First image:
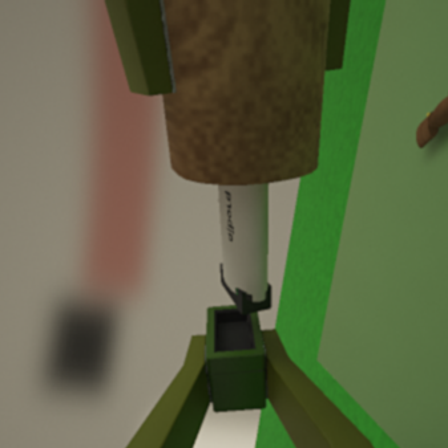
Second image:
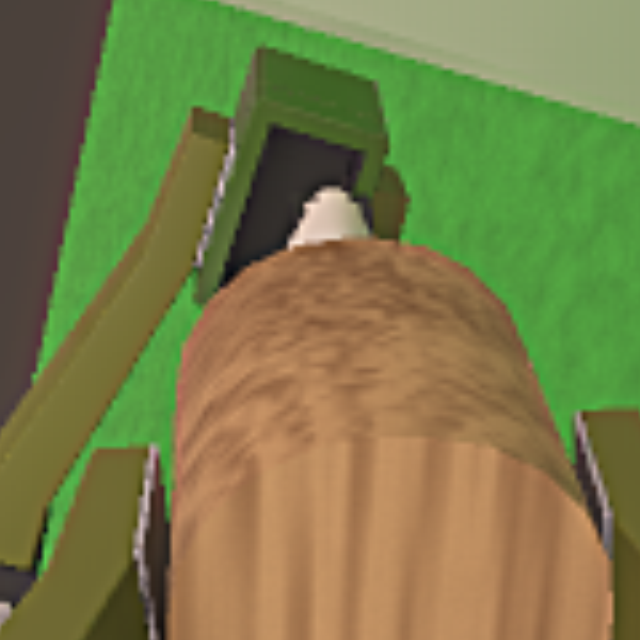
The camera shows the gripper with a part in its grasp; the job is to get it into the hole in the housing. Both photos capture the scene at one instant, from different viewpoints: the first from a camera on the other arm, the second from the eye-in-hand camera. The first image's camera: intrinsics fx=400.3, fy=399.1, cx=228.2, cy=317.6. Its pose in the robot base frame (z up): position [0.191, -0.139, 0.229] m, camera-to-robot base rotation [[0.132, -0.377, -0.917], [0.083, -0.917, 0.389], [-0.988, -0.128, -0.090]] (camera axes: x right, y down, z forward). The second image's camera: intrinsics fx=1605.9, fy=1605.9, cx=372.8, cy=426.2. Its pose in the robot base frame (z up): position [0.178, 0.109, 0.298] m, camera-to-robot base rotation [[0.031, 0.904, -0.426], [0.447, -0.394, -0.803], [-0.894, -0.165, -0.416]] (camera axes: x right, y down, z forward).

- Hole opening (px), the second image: (290, 224)
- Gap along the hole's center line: 14 mm

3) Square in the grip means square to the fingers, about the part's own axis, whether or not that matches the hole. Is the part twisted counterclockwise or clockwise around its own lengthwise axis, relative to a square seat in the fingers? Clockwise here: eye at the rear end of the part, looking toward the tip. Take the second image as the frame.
Clockwise
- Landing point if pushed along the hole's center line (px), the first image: (246, 327)
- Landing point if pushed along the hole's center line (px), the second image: (322, 233)
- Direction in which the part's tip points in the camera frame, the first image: [0.05, 0.83, 0.55]
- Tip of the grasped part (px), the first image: (245, 296)
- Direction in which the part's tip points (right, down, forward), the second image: [-0.09, -0.48, 0.87]

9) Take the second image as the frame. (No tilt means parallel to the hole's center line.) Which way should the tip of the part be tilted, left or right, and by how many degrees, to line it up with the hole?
Right, 2 degrees

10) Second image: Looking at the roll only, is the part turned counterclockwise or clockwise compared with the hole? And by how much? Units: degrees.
16° counterclockwise

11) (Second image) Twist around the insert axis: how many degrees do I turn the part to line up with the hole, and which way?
16°, clockwise

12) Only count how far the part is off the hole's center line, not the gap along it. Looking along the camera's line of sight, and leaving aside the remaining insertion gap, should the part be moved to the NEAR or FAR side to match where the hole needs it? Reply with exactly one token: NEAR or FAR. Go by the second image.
NEAR
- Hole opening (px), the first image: (233, 328)
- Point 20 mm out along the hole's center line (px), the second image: (292, 277)
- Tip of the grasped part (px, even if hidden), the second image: (326, 270)
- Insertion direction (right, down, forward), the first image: [0.07, 0.83, 0.56]
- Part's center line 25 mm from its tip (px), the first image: (243, 233)

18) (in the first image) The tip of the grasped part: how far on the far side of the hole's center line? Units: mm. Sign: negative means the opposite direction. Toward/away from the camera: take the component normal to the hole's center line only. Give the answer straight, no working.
0
